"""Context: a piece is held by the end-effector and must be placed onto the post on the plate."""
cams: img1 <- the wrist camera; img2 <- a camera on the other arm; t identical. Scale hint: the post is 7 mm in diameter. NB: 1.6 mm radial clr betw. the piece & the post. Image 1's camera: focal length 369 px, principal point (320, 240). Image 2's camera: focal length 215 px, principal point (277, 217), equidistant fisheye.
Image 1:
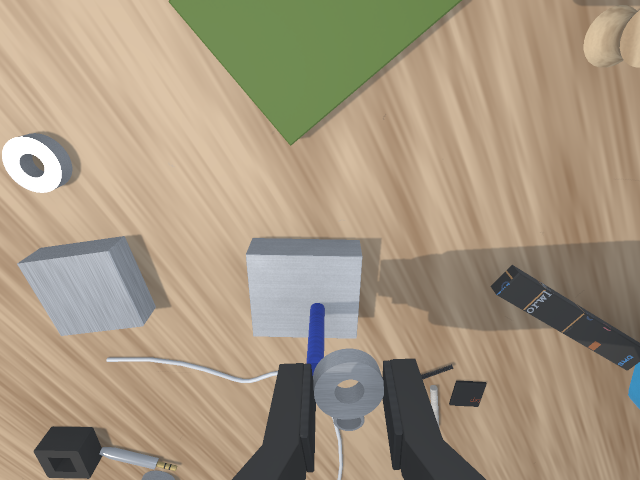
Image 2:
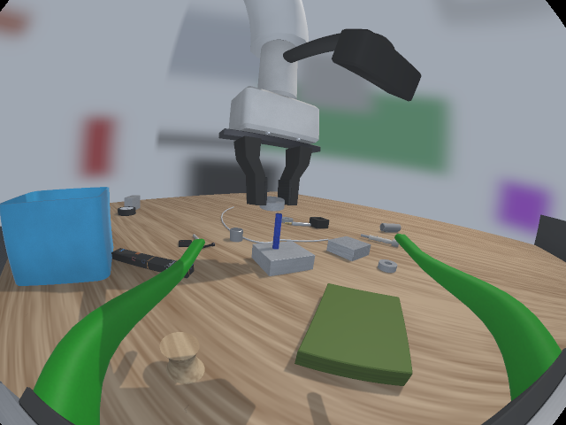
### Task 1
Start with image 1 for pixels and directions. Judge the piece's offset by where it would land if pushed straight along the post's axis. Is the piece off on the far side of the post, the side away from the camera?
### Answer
No
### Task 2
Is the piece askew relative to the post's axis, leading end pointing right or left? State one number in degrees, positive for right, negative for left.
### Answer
-5
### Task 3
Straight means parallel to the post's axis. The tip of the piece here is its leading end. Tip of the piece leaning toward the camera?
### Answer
No
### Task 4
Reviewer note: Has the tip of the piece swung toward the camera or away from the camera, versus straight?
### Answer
The tip has swung 7° away from the camera.
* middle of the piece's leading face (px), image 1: (346, 376)
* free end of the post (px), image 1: (314, 369)
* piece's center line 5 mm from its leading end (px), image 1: (348, 386)
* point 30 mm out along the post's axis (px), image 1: (311, 442)
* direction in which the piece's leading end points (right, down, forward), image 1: [-0.07, -0.34, 0.94]
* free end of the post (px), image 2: (279, 213)
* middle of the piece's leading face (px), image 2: (271, 207)
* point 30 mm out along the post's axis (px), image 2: (281, 184)
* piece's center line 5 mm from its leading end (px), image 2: (272, 202)
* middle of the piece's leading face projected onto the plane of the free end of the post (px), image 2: (271, 214)
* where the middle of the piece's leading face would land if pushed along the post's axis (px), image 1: (345, 360)
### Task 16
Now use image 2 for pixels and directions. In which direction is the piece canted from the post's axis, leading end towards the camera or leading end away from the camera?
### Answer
away
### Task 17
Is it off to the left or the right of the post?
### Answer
left
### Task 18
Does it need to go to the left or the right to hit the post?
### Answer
right
